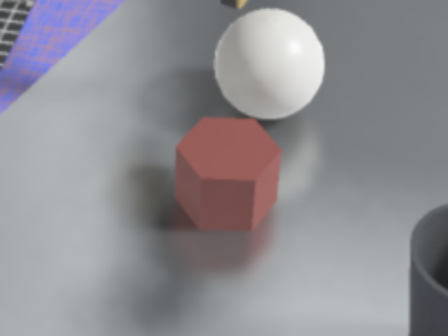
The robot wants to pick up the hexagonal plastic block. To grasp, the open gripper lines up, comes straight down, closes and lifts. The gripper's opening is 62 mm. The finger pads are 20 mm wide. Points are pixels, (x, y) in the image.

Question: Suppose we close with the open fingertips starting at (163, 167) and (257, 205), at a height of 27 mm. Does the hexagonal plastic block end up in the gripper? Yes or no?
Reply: Yes
